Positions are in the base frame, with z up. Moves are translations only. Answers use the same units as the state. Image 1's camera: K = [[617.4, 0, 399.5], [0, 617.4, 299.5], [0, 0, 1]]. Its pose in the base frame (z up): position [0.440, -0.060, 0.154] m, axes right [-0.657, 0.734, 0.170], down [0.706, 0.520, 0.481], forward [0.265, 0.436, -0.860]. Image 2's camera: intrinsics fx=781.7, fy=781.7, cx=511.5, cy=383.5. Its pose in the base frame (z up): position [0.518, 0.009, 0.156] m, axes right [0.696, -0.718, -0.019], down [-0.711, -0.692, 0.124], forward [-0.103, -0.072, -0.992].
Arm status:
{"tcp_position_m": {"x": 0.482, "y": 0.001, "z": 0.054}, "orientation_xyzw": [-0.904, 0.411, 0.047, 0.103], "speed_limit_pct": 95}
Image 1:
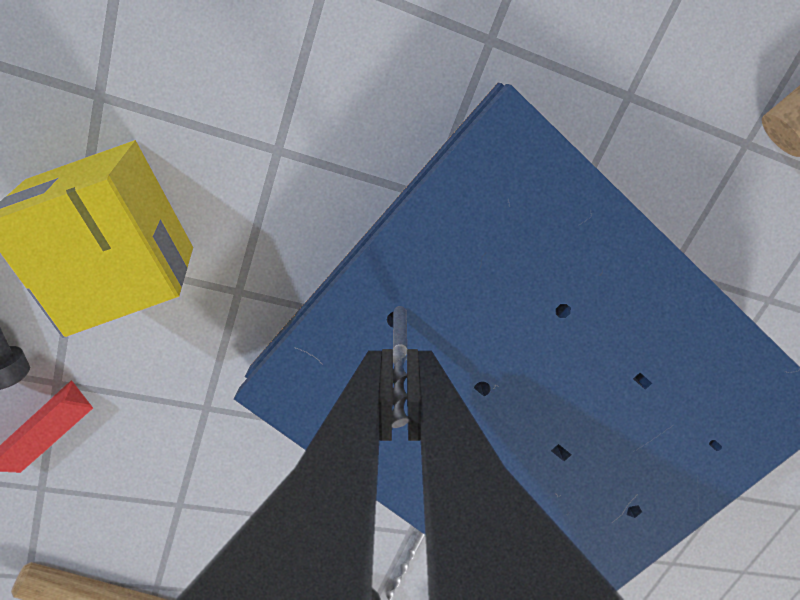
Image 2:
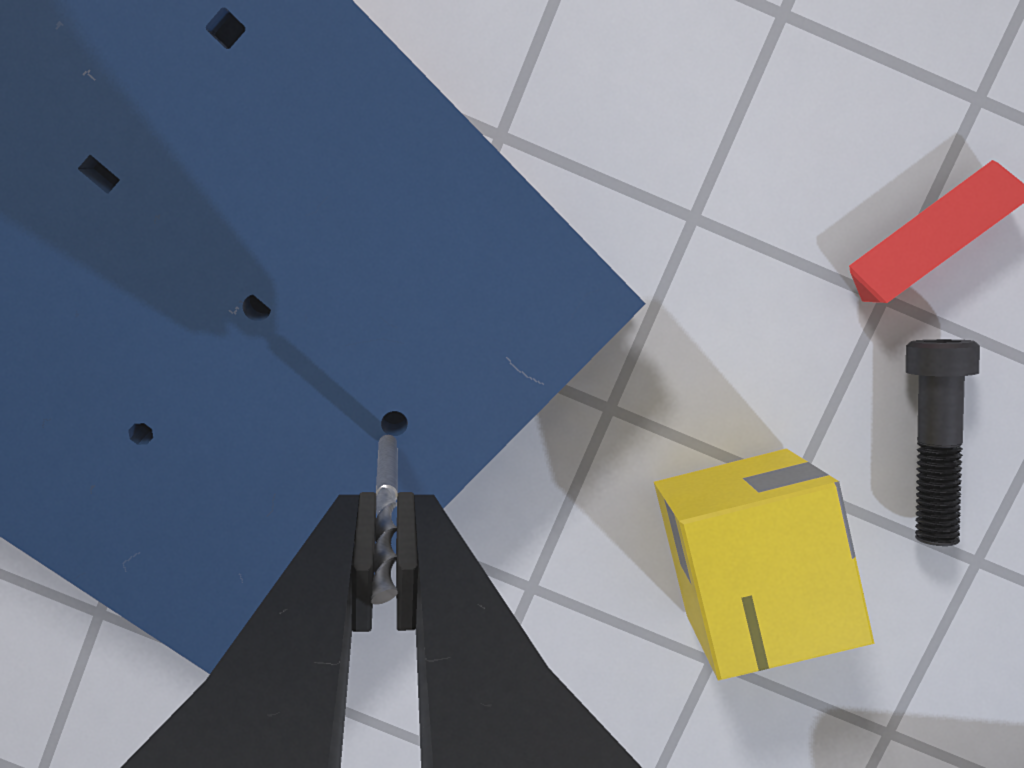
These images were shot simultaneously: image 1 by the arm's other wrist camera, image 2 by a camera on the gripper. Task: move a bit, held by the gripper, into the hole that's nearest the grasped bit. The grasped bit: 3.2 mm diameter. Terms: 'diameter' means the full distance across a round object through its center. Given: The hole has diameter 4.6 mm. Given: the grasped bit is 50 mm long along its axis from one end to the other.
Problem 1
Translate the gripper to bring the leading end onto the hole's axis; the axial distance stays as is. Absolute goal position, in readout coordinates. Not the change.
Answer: {"x": 0.485, "y": 0.002, "z": 0.054}
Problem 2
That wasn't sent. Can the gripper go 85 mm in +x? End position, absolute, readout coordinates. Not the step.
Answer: {"x": 0.567, "y": 0.001, "z": 0.054}
